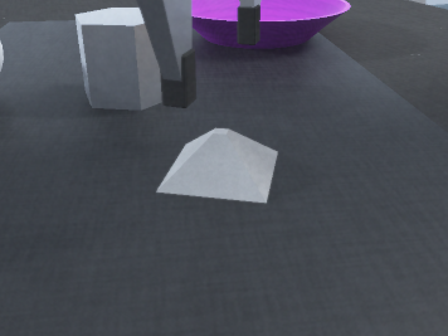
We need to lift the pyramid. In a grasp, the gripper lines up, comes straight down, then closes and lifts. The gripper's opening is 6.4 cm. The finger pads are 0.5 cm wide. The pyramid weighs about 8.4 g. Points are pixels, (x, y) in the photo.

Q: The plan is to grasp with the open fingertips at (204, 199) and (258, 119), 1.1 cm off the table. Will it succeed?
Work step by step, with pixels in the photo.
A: Way in: clear.
The fingers overlap it by 0.4 cm from their tips.
They meet a corner or a slope.
That's too steep for friction to hold.
Answer: No.
